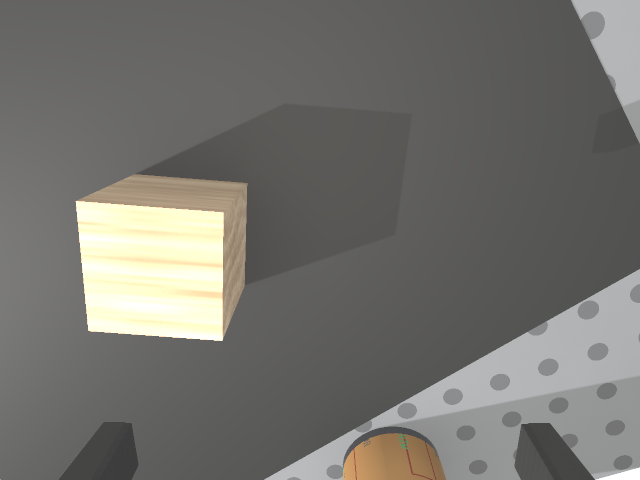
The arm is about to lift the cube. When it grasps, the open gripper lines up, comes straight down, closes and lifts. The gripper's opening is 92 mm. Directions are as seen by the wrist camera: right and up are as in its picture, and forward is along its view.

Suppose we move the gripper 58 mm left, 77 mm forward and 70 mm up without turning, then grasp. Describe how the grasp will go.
It's held firmly, and lifts cleanly.

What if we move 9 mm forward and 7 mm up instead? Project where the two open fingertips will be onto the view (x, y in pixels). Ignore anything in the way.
(149, 400) and (502, 401)

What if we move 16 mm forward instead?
(159, 417) and (491, 418)
